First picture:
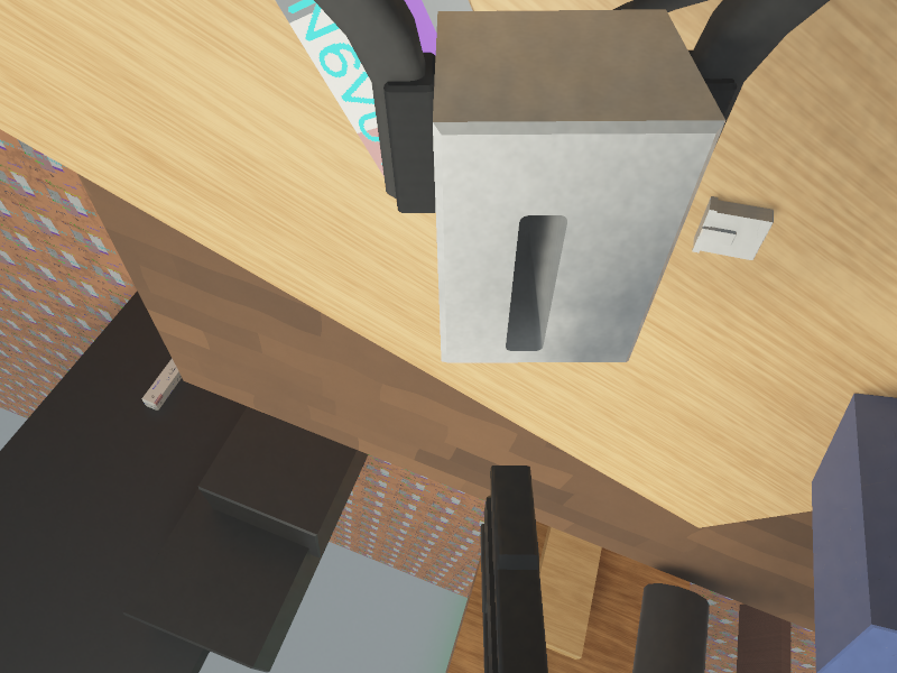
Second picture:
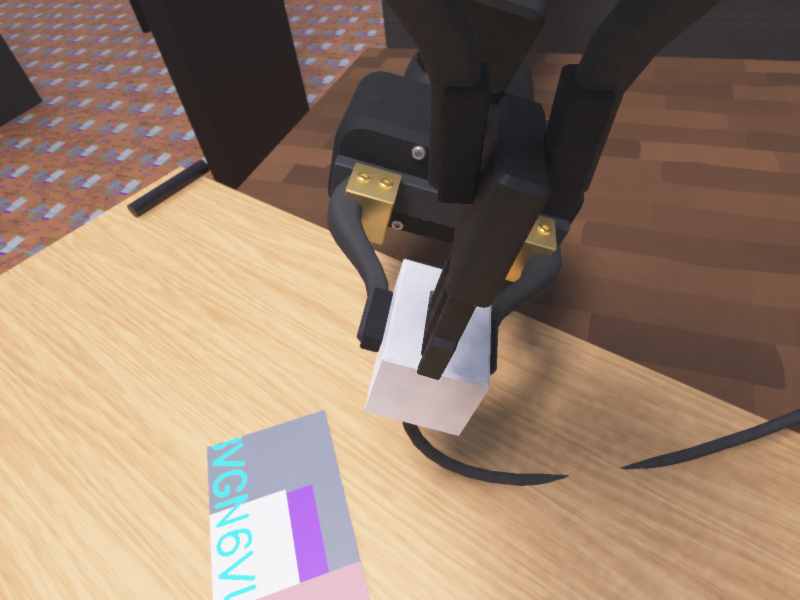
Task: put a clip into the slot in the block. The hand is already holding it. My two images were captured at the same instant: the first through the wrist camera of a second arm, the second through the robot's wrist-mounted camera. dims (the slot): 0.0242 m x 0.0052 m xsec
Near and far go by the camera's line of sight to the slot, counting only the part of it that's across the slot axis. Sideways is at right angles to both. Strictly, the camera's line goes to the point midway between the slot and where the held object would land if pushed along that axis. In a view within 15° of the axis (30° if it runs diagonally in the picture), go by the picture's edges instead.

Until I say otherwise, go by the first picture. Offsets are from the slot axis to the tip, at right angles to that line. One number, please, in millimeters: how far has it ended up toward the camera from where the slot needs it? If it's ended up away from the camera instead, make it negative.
-21 mm

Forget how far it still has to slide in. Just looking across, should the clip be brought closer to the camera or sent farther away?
closer

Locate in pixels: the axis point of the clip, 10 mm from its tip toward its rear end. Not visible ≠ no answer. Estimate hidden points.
x=506, y=579

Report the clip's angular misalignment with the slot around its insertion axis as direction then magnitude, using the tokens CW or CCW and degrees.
CW 2

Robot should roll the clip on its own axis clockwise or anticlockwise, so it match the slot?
anticlockwise

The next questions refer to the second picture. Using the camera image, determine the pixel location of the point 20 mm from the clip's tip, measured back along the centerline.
x=465, y=268

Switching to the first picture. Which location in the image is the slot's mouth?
x=532, y=292

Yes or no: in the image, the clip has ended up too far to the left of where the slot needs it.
Yes

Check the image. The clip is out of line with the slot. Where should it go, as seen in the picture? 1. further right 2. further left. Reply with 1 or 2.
1

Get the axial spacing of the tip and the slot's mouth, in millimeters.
18

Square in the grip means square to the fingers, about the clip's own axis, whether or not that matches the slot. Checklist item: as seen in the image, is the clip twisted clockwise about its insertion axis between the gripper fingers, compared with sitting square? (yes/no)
Yes

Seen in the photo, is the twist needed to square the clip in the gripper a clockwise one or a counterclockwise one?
It's a counterclockwise twist.

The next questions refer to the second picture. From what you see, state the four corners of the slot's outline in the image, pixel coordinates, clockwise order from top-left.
x=430, y=289, x=448, y=294, x=440, y=361, x=420, y=356

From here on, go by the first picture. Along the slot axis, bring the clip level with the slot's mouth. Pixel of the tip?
x=496, y=386

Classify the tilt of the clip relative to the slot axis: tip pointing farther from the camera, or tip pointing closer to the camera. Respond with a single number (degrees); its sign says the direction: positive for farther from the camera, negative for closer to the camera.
0

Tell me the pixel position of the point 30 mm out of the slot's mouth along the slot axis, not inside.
x=560, y=534

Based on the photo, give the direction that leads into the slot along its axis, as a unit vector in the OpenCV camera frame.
[0.01, -0.78, 0.62]

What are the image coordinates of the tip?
x=502, y=501

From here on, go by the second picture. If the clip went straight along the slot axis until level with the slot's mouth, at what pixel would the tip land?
x=413, y=384

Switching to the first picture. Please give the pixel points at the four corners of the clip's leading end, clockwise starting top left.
x=491, y=465, x=530, y=465, x=511, y=529, x=480, y=529

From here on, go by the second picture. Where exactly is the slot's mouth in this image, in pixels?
x=435, y=323

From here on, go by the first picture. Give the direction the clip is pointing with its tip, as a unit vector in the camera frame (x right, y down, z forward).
[0.01, -0.78, 0.62]

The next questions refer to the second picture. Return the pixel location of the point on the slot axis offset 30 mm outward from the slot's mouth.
x=472, y=237

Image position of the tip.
x=434, y=336
